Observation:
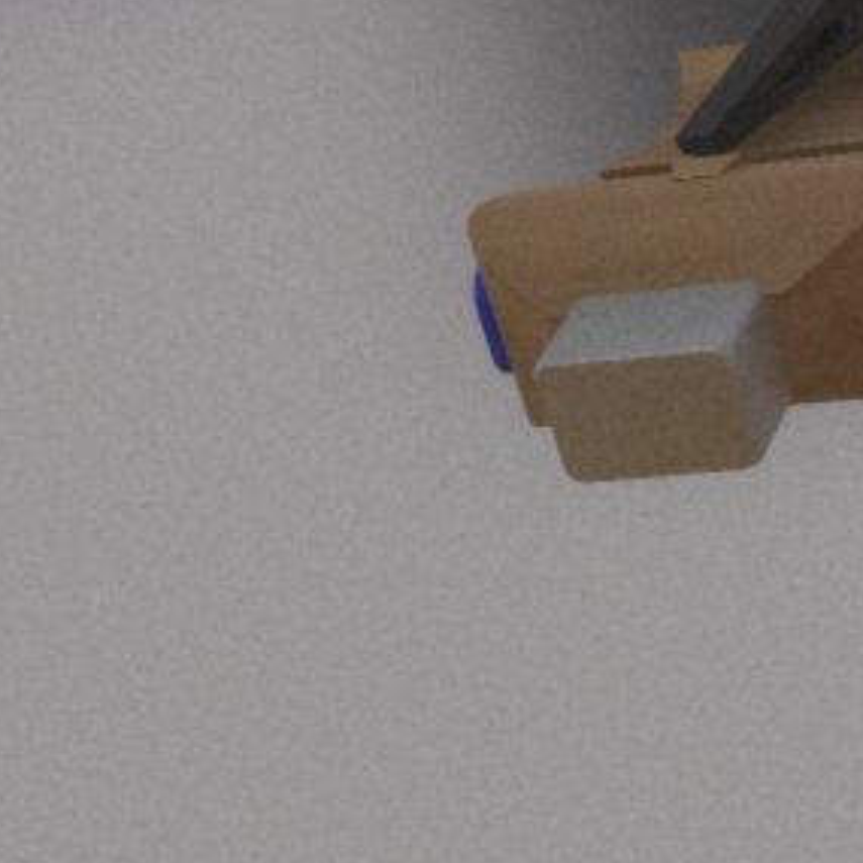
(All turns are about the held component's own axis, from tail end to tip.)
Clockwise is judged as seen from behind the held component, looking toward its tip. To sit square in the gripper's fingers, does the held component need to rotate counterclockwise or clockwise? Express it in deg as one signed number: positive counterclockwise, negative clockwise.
-15.1
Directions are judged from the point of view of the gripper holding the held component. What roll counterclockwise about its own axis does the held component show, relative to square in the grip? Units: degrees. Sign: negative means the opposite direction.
15.1
